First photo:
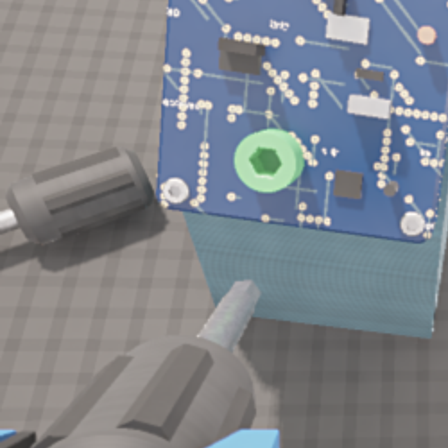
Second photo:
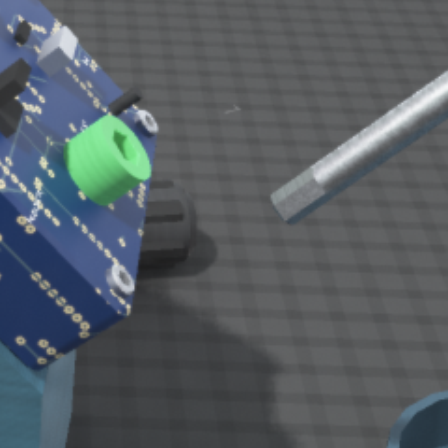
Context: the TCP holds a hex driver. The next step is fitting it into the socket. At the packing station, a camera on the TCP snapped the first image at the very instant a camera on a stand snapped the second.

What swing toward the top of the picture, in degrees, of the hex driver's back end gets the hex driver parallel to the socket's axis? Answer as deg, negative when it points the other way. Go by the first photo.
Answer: 1.1
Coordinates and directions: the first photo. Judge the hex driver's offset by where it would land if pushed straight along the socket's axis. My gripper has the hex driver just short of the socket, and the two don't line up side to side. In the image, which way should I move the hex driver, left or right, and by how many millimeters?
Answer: Right, 3 mm
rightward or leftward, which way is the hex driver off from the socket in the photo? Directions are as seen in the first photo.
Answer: leftward
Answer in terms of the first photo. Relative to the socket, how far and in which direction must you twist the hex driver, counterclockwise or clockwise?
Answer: Twist it 9.1° clockwise.
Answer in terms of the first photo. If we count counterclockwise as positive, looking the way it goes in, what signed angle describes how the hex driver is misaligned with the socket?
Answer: 9.1°
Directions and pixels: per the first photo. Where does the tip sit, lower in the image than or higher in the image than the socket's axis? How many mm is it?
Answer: 29 mm lower
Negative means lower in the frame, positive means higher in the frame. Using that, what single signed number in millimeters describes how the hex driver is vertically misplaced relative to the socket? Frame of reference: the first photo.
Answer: -29 mm
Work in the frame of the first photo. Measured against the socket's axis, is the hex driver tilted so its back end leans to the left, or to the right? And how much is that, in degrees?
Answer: 6.1° right
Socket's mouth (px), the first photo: [265, 162]
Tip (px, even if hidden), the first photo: [245, 293]
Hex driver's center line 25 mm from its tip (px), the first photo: [225, 327]
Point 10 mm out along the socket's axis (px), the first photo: [254, 167]
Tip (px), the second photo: [279, 211]
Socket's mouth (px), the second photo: [126, 147]
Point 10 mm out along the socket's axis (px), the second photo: [167, 119]
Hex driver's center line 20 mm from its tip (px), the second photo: [365, 151]
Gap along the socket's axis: 14 mm
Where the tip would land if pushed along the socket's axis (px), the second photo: [223, 247]
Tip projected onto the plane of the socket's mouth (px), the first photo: [260, 278]
